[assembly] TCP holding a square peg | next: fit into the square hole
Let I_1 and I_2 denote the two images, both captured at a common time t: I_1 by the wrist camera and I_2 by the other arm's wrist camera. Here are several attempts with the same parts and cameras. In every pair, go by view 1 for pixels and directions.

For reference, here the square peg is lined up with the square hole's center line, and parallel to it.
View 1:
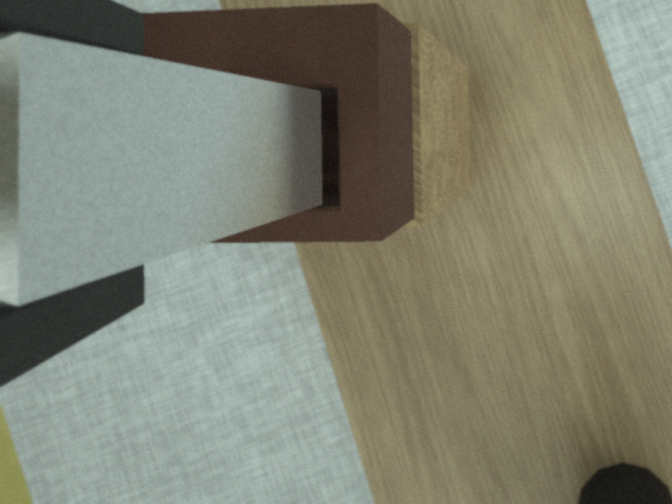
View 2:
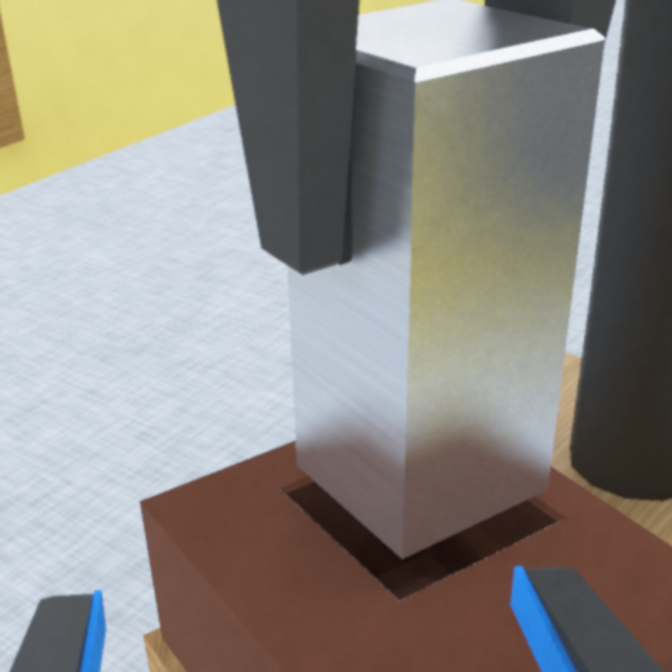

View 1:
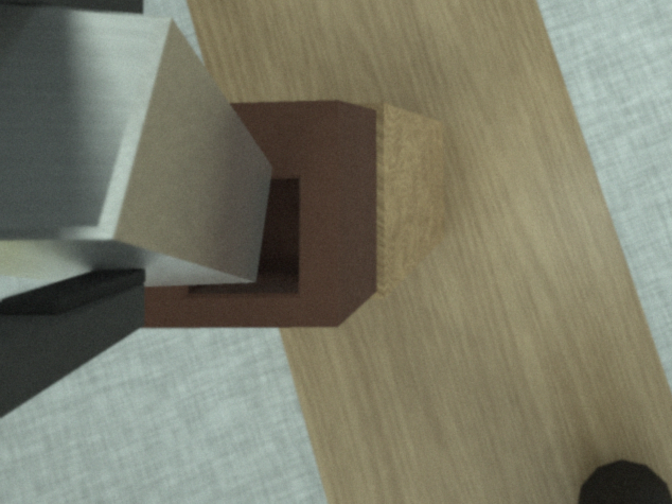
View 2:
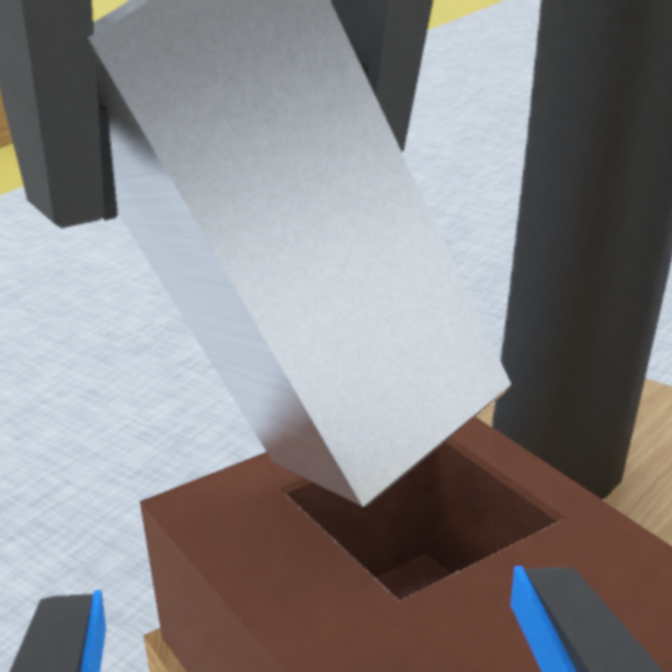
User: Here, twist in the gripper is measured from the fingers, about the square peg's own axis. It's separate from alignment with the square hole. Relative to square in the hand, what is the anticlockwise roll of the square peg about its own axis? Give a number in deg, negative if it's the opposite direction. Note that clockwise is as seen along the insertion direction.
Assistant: -4

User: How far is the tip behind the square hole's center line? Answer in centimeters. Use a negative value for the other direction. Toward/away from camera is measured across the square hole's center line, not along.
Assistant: -0.19

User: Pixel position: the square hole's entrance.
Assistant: (241, 236)
